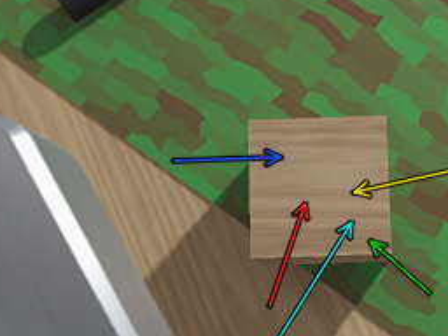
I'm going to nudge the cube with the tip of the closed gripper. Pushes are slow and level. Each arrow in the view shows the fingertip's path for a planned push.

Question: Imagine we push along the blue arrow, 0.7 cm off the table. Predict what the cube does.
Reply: It slides, and turns clockwise by about 15° (seen from above).
